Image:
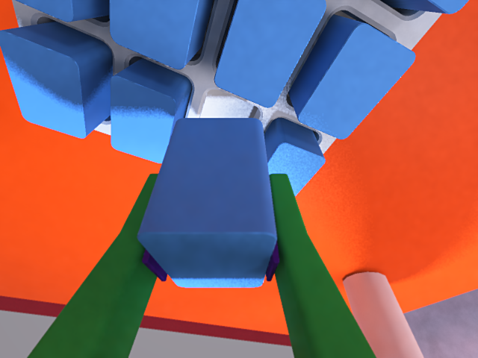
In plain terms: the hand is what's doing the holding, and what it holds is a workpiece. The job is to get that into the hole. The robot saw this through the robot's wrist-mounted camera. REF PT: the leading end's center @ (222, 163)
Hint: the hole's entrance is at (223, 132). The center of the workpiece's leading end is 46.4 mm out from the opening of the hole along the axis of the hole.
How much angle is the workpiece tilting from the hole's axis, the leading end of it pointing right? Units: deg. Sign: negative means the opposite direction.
-3.7
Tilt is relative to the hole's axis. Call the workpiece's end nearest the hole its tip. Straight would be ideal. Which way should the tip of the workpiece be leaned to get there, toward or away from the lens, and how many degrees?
Away from the lens, 6.6°
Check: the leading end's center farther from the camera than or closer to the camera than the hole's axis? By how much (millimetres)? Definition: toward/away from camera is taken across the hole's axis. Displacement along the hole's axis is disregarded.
14.9 mm closer
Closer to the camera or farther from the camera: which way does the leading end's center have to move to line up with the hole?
farther
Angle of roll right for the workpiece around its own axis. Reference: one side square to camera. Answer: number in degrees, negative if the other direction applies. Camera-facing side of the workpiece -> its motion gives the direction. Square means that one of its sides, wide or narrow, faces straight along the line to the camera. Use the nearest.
-6.4
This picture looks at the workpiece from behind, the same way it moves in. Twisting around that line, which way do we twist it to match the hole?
Clockwise.
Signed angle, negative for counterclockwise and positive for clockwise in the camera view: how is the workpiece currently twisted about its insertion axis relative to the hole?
-22.2°
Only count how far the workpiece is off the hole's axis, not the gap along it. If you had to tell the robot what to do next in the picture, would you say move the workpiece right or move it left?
I'd say move it left.
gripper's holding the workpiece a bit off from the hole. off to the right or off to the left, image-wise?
to the right
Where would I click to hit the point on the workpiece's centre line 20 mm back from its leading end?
(218, 211)
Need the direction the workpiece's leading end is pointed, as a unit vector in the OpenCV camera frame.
[0.00, -0.76, 0.65]
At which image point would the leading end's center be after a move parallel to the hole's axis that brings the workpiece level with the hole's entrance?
(231, 108)
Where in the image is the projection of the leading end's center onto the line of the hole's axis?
(212, 190)
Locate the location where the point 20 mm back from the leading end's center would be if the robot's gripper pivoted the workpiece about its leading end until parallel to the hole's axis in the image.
(215, 206)
